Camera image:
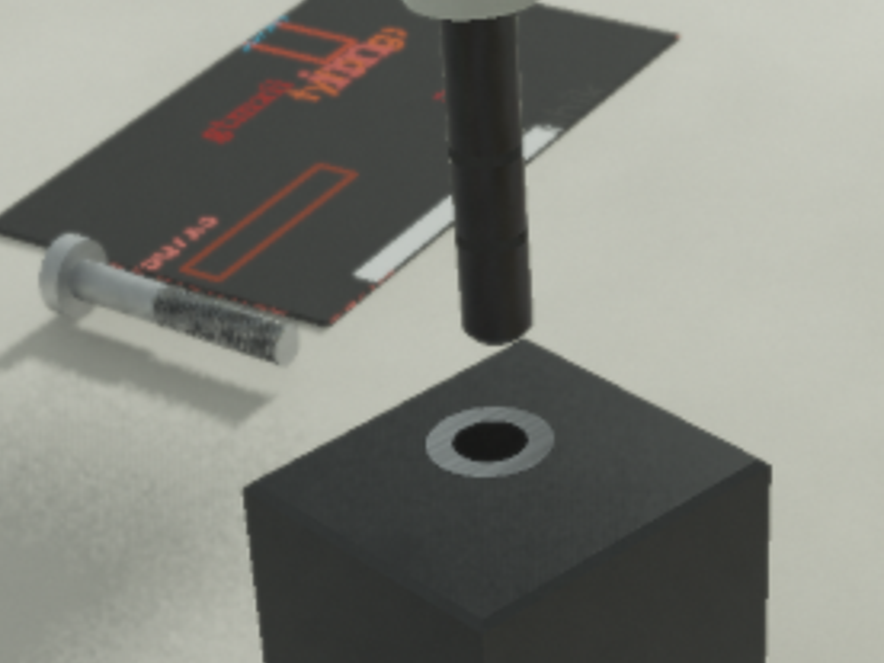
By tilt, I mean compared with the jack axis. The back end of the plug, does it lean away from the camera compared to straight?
Yes
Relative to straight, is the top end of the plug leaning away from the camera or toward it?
It leans 3 degrees away from the camera.
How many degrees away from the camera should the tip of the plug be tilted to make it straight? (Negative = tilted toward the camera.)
3°
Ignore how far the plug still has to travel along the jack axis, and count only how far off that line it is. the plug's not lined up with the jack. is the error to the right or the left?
to the right
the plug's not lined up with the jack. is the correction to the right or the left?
to the left
